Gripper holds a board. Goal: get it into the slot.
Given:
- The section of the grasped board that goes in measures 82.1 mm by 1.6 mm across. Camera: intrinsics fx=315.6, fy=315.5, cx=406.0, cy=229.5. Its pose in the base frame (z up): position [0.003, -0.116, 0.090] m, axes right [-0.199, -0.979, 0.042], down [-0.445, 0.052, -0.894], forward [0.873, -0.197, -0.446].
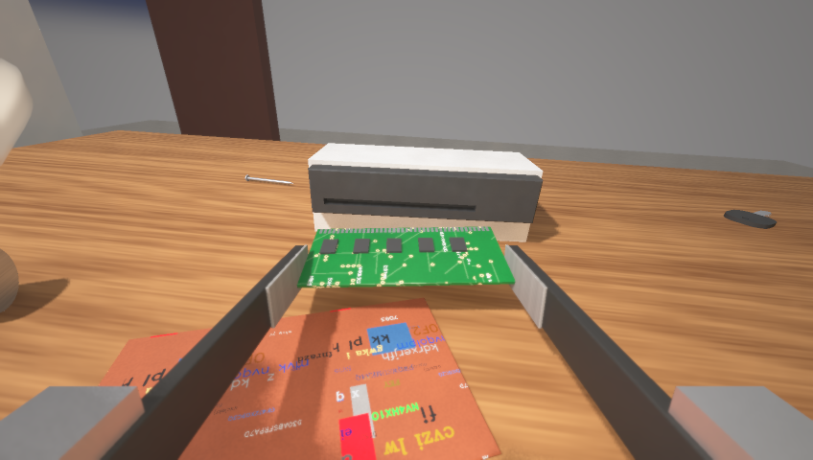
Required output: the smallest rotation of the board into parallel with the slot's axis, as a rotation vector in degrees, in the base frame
[2, 7, -4]
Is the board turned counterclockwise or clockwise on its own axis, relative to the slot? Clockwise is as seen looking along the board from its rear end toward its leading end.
Counterclockwise
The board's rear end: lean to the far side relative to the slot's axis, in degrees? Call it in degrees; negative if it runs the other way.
7
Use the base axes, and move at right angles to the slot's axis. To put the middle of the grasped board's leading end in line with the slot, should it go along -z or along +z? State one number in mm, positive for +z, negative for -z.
1.1
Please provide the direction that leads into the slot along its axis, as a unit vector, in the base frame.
[0.97, -0.23, 0.00]
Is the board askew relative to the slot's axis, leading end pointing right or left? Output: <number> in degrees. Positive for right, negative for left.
-4
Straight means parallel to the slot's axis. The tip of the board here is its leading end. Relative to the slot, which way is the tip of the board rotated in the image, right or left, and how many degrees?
Left, 4 degrees
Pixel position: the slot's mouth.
(399, 205)
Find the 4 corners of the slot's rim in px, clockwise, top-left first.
(323, 198), (476, 205), (475, 211), (324, 204)
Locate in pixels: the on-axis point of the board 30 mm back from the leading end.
(406, 270)
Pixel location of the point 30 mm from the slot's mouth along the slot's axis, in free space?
(396, 229)
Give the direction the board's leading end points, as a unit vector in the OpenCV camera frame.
[-0.03, -0.55, 0.83]
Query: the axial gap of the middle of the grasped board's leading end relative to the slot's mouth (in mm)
27.3 mm
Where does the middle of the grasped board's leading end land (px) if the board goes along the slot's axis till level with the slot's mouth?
(406, 207)
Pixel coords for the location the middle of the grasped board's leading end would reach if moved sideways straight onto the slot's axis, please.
(396, 226)
